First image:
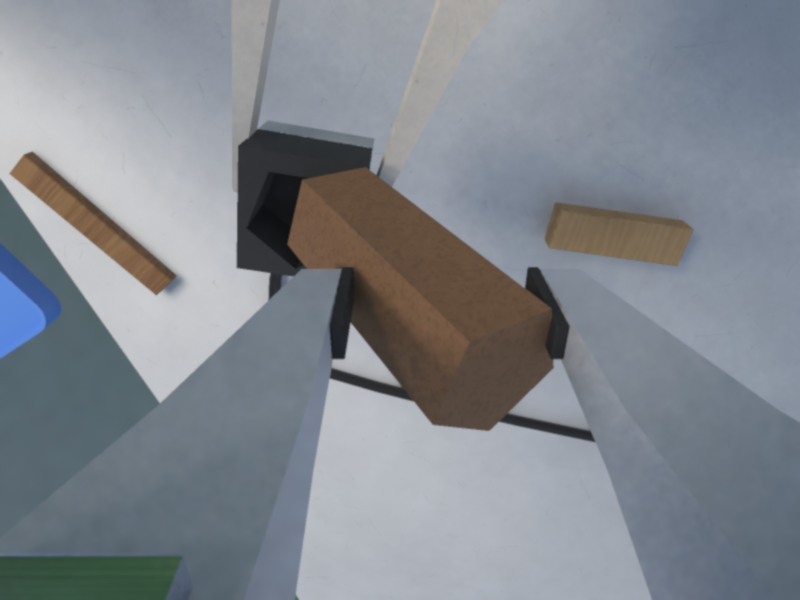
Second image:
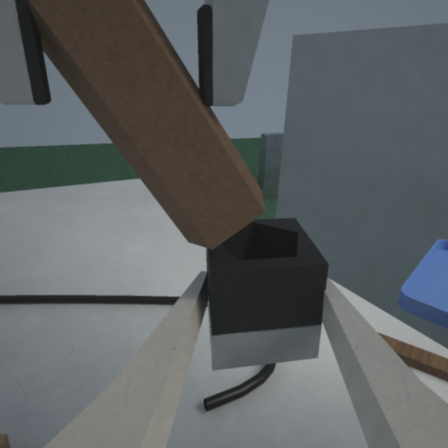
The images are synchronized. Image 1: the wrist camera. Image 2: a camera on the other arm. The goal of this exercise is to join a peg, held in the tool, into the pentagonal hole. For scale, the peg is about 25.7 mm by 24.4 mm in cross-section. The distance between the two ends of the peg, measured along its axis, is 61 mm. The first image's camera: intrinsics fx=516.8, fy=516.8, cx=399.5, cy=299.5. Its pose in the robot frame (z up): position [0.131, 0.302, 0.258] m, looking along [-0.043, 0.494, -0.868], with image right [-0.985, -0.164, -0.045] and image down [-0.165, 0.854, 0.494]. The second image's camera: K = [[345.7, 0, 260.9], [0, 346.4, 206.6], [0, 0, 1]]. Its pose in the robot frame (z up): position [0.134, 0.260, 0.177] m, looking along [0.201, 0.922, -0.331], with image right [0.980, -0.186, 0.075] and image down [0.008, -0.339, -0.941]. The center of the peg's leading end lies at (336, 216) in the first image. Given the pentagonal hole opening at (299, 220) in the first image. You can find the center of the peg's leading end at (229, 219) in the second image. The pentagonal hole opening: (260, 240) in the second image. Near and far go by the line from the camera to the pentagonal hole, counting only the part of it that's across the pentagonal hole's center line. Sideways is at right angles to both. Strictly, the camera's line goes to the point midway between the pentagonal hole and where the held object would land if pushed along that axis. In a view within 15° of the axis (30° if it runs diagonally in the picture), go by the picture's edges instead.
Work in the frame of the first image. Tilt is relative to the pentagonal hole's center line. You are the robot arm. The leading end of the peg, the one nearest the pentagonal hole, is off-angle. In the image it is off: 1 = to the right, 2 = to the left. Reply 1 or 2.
2
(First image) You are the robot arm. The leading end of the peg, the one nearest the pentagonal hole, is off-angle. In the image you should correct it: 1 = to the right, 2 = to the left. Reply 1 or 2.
1
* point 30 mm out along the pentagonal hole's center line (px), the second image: (263, 142)
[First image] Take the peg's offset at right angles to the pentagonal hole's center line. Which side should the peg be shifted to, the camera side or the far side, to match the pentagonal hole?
The far side, 9.0 mm.
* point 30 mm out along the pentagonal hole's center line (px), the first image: (275, 271)
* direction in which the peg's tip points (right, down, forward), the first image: [-0.52, -0.53, 0.67]
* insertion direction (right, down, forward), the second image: [-0.03, 0.94, 0.35]
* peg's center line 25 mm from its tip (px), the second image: (175, 141)
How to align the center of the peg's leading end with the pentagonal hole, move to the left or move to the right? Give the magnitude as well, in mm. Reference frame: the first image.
8.2 mm left
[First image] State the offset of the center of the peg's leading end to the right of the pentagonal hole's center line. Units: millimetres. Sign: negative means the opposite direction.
8.2
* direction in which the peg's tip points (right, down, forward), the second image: [0.50, 0.79, 0.35]
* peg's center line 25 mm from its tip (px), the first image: (389, 267)
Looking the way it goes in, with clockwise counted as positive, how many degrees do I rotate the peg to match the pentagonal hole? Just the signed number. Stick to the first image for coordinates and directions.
+9
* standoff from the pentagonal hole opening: 10.0 mm
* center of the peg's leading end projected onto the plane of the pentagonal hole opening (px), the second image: (229, 252)
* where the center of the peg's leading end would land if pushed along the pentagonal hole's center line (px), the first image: (340, 202)
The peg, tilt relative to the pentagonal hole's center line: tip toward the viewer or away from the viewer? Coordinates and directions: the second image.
away
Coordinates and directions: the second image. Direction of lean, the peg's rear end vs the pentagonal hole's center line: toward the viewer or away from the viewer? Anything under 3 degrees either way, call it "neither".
neither
